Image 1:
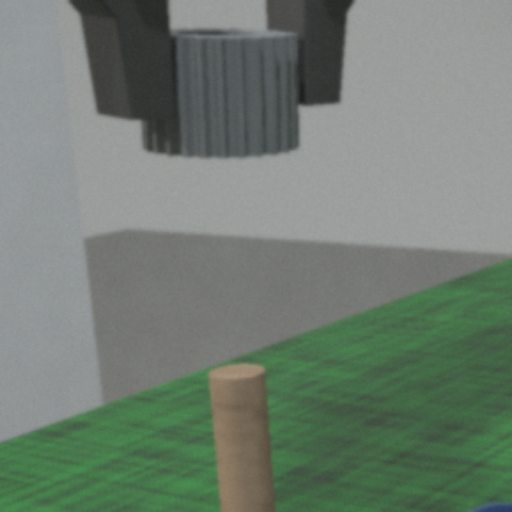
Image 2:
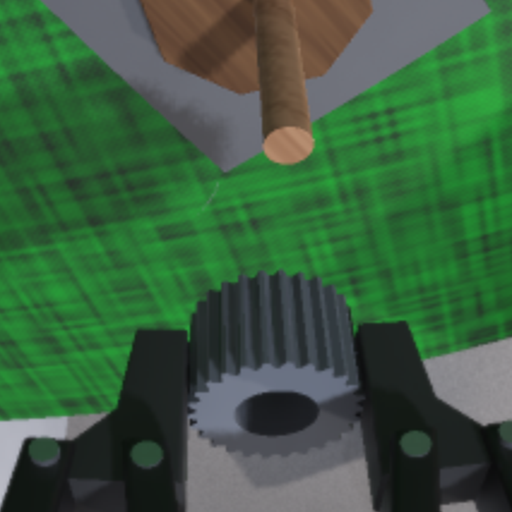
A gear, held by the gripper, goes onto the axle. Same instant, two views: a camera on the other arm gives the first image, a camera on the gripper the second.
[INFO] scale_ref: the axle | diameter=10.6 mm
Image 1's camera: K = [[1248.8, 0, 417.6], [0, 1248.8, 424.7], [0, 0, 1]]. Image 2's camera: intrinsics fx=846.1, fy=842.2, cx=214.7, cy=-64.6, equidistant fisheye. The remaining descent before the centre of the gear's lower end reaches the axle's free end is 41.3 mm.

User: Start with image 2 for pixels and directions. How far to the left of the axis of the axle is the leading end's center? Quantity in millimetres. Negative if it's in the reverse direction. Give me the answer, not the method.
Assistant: 6.2
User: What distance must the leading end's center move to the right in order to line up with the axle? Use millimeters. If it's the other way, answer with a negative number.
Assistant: 6.2
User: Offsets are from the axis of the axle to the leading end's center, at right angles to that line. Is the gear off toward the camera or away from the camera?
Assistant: away from the camera
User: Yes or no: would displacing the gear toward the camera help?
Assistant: Yes
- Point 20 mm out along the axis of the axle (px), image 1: [228, 267]
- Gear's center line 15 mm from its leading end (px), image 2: [275, 388]
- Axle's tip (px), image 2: [288, 145]
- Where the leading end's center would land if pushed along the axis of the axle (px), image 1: [238, 359]
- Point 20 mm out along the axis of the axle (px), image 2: [295, 213]
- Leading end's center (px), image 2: [270, 323]
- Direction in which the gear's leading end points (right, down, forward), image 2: [0.00, -0.39, 0.92]
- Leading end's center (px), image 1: [221, 146]
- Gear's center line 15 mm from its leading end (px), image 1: [218, 64]
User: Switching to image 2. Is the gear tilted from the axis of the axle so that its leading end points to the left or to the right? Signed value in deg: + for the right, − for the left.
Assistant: 0
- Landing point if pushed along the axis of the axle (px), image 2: [261, 171]
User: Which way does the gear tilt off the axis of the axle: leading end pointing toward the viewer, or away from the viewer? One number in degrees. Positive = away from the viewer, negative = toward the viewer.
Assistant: 4
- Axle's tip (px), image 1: [237, 371]
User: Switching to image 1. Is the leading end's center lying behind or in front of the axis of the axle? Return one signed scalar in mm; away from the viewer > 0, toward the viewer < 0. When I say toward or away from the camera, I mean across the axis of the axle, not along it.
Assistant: 9.2
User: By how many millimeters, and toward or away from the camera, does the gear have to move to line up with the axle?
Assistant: 9.2 mm toward the camera.
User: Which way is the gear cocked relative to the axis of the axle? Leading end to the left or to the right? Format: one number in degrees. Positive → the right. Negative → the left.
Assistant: -2
